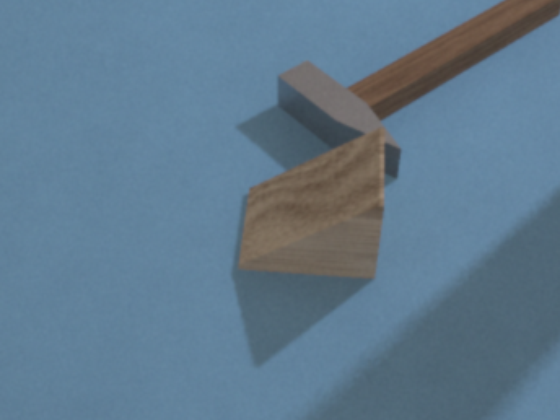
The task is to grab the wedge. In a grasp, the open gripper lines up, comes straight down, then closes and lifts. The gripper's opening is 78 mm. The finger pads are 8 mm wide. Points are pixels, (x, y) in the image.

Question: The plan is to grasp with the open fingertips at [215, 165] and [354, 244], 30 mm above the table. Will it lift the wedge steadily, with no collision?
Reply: No.
